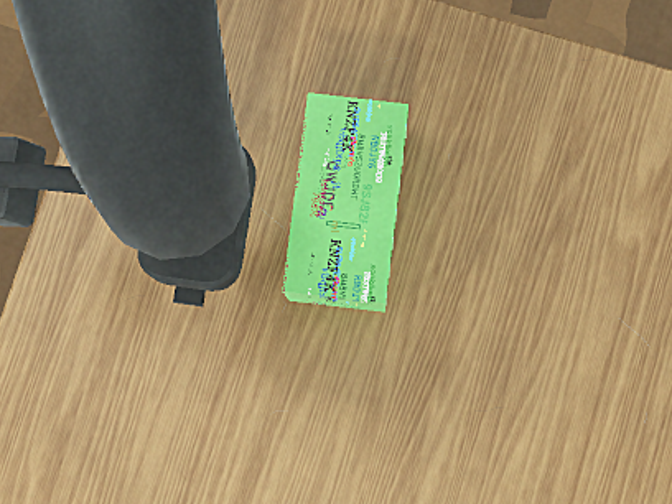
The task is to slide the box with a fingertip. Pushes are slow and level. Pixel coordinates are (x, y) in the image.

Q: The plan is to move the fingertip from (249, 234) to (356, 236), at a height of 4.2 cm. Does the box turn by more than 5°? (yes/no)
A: yes

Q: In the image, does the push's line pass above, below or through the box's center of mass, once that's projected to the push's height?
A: Below it

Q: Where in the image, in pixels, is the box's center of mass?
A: (347, 205)
